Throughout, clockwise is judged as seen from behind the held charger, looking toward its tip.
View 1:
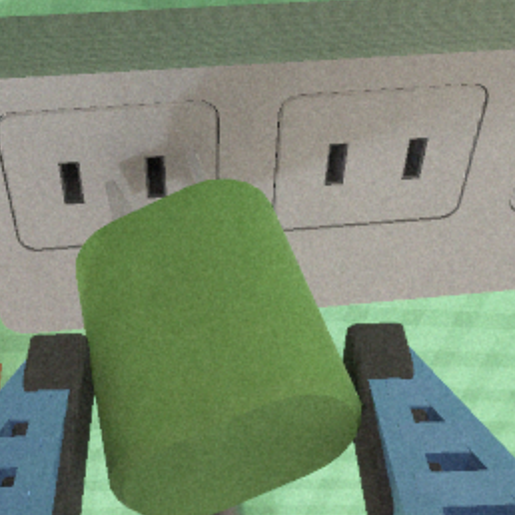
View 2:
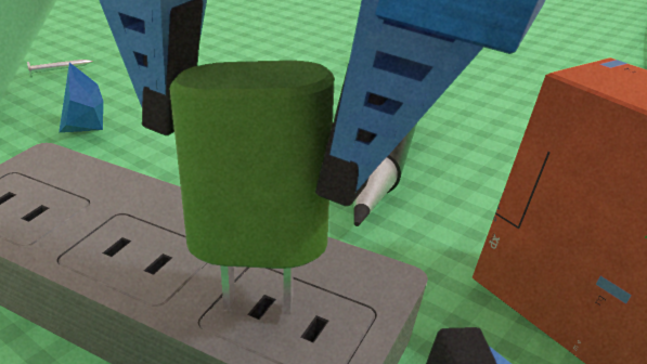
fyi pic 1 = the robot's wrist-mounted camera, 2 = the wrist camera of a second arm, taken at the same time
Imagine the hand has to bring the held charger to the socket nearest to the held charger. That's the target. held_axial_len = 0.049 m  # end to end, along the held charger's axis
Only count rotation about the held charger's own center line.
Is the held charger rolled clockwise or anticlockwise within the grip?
anticlockwise

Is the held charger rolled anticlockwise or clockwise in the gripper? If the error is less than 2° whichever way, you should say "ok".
anticlockwise
